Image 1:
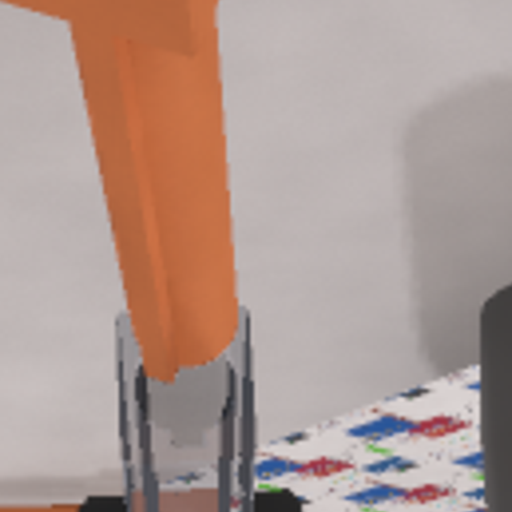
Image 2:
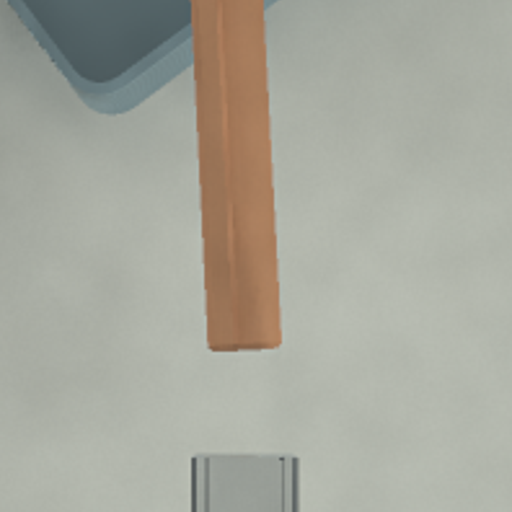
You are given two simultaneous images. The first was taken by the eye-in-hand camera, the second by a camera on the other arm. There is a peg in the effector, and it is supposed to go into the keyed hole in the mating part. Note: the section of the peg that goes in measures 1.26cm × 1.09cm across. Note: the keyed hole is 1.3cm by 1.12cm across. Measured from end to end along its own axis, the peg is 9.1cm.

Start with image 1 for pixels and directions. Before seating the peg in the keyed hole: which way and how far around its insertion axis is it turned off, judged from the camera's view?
clockwise 24°
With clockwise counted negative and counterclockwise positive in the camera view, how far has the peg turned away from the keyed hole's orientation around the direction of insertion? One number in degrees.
-24°
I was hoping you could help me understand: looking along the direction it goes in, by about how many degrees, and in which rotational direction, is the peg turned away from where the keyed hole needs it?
24° clockwise
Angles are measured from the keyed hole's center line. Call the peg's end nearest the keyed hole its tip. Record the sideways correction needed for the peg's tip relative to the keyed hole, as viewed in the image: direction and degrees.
Left, 3°
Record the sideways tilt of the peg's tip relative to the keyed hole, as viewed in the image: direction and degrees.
Right, 3°
